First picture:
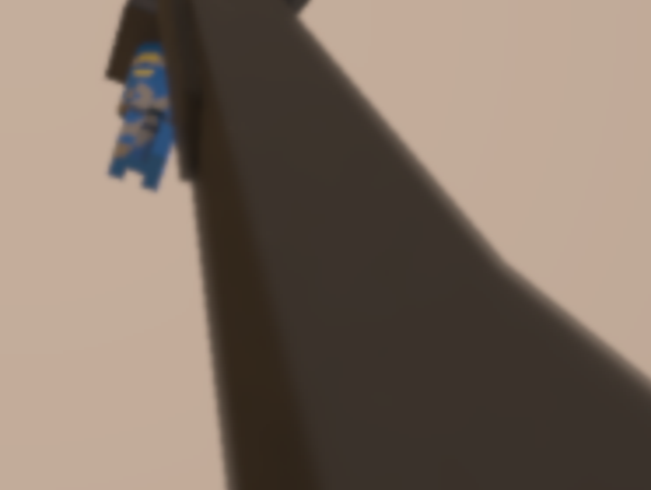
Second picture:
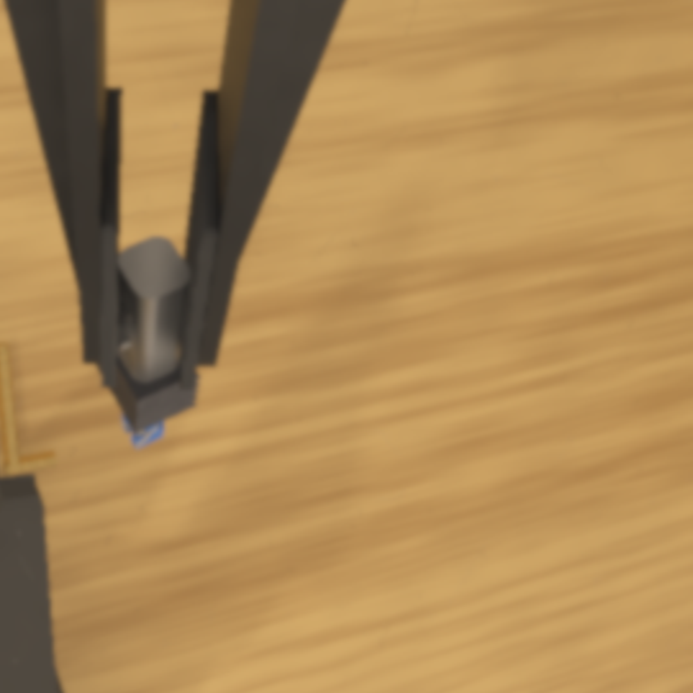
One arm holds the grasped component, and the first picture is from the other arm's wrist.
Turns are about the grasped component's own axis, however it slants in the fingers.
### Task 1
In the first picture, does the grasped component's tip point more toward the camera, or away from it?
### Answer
toward

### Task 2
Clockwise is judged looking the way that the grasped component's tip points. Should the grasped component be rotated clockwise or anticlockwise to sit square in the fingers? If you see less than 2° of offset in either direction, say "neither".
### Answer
clockwise

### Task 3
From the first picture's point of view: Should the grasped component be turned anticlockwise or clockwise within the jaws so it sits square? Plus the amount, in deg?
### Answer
anticlockwise, 29°

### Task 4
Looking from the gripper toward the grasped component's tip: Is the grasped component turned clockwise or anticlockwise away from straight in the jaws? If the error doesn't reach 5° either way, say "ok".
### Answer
anticlockwise
